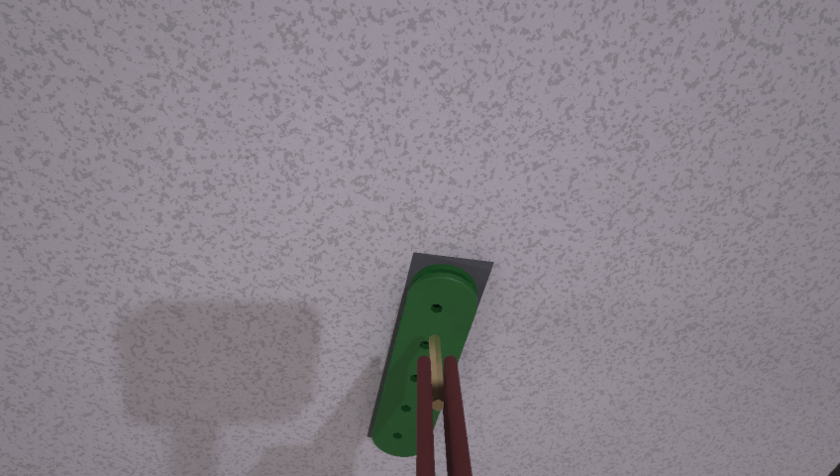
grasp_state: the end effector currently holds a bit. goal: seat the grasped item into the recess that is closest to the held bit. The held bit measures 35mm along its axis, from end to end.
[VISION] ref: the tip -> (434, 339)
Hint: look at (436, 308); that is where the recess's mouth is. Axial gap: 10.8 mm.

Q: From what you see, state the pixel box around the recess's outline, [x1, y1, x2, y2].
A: [430, 303, 442, 313]
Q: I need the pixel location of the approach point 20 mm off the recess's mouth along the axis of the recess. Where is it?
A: (431, 351)
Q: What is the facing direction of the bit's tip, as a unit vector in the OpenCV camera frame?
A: [0.00, -0.29, 0.96]
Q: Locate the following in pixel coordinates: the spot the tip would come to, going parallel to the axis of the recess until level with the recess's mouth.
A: (436, 317)
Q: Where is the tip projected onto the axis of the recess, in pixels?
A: (434, 330)
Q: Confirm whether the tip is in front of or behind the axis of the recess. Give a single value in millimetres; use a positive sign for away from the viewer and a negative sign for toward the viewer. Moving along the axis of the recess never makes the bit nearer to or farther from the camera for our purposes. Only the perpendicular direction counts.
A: 4
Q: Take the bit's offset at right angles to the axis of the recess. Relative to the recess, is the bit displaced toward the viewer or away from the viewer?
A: Away from the viewer
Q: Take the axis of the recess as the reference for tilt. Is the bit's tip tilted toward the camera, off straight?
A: No.
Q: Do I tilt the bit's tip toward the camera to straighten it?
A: Yes.
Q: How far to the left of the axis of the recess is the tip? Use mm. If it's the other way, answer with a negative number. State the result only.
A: 0
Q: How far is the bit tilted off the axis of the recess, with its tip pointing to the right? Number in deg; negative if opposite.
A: -4
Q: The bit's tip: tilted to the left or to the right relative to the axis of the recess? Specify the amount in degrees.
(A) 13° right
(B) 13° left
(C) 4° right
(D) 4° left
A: D
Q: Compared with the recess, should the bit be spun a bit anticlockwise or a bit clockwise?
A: clockwise
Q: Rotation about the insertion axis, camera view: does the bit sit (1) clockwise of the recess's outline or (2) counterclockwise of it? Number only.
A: 2
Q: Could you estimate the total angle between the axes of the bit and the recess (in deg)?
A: 16°
